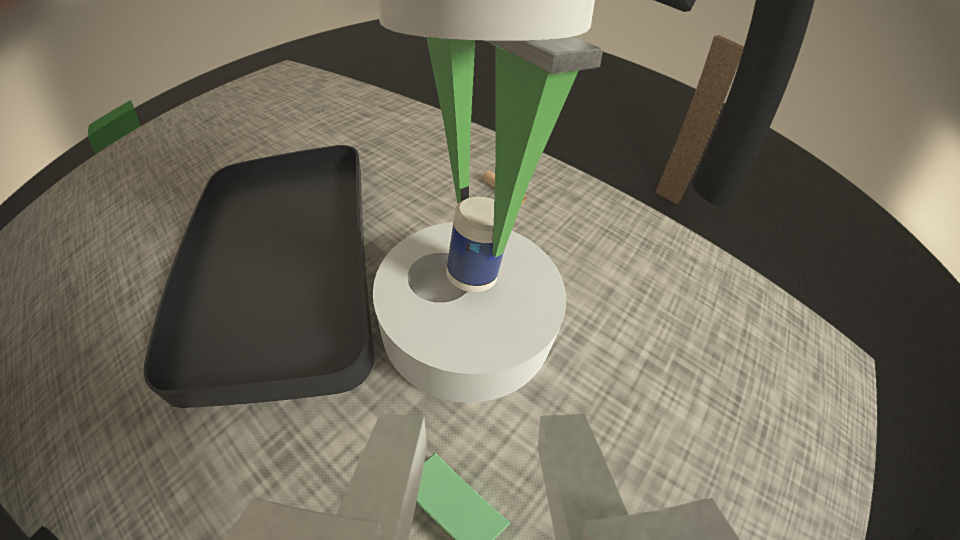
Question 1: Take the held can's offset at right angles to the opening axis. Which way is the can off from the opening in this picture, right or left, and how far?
Right, 17.6 mm

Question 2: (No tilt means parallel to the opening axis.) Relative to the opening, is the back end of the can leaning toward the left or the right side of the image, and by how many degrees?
Toward the right side, 5 degrees

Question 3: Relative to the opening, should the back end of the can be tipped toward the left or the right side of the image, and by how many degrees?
Toward the left side, 5 degrees

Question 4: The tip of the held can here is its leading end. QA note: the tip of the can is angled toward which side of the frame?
Left

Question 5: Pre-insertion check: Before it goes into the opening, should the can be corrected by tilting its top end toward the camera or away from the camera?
Its top end should be tilted 5° toward the camera.

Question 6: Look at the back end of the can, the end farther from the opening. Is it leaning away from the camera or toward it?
Away

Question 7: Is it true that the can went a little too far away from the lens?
No

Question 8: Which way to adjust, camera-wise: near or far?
Far.
